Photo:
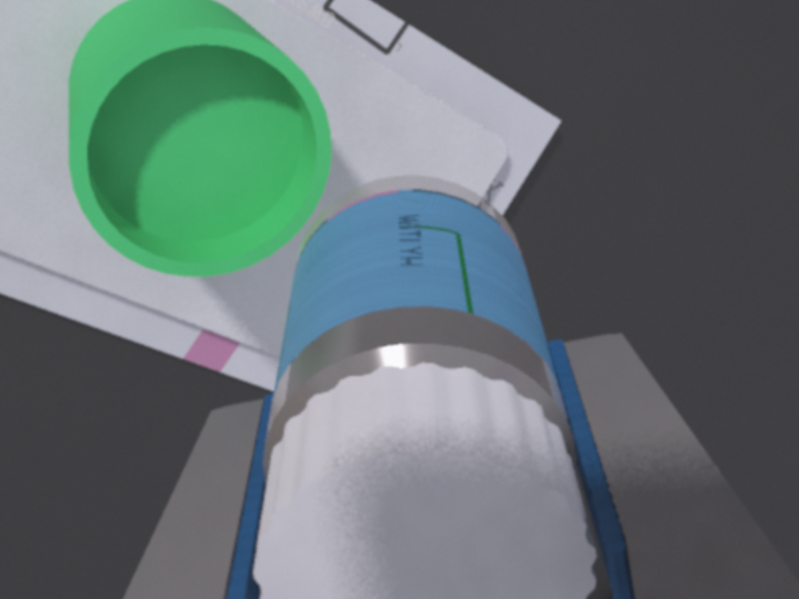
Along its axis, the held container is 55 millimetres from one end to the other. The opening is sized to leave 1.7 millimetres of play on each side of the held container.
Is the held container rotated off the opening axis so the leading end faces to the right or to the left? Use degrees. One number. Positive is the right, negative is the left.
19

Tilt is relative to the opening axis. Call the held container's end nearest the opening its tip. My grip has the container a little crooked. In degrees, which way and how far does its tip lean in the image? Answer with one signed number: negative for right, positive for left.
-19°

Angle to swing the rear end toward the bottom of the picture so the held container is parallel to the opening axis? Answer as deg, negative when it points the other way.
-6

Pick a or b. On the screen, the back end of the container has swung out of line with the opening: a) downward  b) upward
a

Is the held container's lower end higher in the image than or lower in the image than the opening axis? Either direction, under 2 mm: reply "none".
Lower
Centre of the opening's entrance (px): (206, 158)
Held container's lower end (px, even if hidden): (408, 270)
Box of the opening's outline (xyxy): [87, 45, 315, 262]
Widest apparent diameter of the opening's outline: 230 px
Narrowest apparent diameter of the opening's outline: 216 px
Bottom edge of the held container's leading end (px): (406, 350)
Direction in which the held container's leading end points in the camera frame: [0.02, -0.45, 0.89]
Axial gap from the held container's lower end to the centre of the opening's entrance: 25.2 mm
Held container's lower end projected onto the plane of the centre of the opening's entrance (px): (358, 212)
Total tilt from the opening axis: 20°
